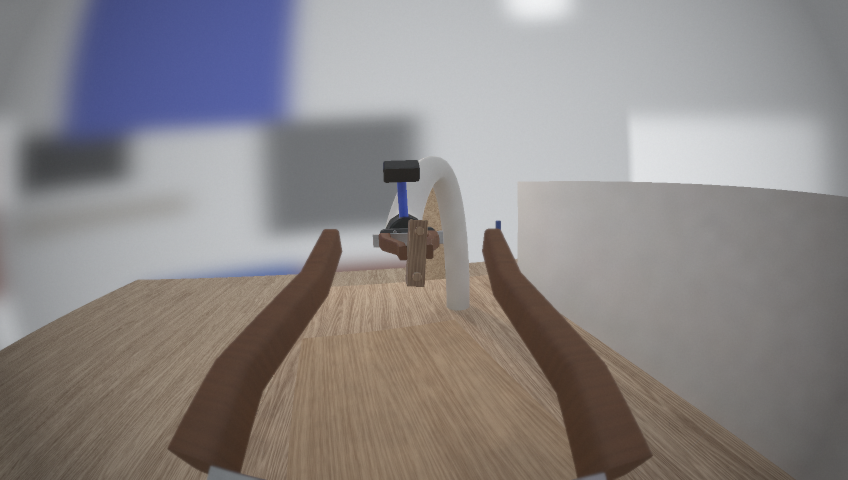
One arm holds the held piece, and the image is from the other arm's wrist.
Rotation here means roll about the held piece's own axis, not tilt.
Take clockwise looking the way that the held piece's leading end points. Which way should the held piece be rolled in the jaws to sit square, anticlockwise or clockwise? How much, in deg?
6 degrees clockwise
